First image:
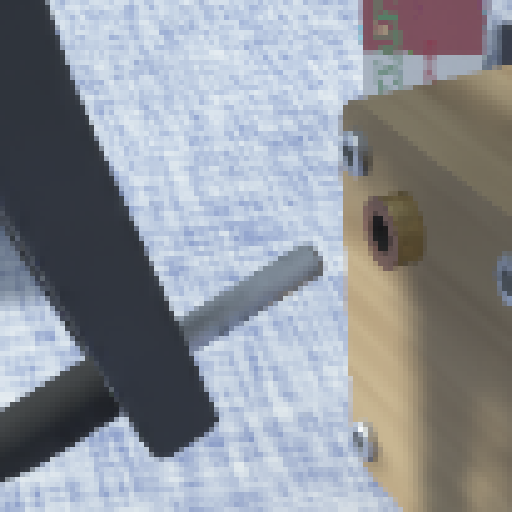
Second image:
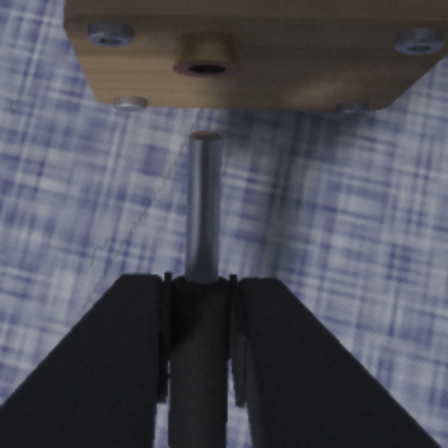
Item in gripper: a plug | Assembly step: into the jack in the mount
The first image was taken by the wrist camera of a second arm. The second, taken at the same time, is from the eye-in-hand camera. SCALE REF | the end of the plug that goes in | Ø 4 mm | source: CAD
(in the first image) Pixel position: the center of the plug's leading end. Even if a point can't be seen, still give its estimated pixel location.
[317, 256]
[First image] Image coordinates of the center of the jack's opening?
[380, 234]
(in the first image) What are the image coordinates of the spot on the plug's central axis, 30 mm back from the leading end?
[76, 403]
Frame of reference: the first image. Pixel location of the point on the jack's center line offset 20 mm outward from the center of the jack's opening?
[209, 277]
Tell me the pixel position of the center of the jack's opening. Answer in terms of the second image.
[207, 69]
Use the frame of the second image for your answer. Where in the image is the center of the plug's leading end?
[205, 132]
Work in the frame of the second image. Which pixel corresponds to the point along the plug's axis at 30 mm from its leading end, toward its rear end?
[198, 380]
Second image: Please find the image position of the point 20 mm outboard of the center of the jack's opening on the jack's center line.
[204, 241]
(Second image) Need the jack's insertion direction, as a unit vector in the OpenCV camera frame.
[0.03, -0.97, 0.24]
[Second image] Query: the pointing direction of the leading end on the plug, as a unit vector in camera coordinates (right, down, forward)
[0.02, -1.00, -0.08]
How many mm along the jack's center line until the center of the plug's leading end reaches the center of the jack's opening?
7 mm
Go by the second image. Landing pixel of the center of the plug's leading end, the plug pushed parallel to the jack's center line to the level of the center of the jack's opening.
[206, 70]
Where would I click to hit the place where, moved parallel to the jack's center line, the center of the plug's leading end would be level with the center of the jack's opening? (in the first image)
[380, 240]
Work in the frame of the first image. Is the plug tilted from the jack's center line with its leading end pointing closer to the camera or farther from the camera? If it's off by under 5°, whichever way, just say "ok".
closer
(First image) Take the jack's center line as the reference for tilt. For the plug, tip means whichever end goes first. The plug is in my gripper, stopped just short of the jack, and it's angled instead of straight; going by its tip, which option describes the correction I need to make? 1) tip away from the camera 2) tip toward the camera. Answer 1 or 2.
1
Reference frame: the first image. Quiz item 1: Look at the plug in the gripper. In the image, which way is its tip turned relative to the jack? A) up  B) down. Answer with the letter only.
A
